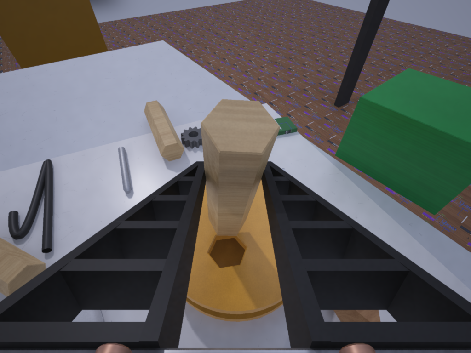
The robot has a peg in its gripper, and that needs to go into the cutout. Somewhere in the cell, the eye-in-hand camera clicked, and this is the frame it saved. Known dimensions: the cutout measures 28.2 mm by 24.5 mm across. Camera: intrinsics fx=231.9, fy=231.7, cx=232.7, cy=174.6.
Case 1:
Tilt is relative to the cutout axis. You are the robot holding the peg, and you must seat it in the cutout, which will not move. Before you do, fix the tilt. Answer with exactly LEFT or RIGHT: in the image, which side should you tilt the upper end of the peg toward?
LEFT

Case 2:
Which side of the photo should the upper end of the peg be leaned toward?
The left.

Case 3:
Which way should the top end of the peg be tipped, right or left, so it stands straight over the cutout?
It should be tipped left.

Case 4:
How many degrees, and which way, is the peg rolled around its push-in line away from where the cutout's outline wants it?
9° clockwise.

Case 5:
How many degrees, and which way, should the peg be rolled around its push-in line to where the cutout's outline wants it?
9° counterclockwise.

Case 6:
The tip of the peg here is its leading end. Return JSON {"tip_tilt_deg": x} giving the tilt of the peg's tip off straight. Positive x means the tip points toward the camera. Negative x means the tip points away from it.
{"tip_tilt_deg": -14}

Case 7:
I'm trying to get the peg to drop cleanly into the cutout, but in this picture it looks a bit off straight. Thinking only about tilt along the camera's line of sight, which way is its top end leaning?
Toward the camera

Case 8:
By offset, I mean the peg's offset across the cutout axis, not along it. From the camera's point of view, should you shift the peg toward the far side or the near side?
The near side

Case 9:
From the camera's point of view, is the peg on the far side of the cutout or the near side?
The far side

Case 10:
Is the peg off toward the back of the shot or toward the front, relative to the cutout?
Toward the back
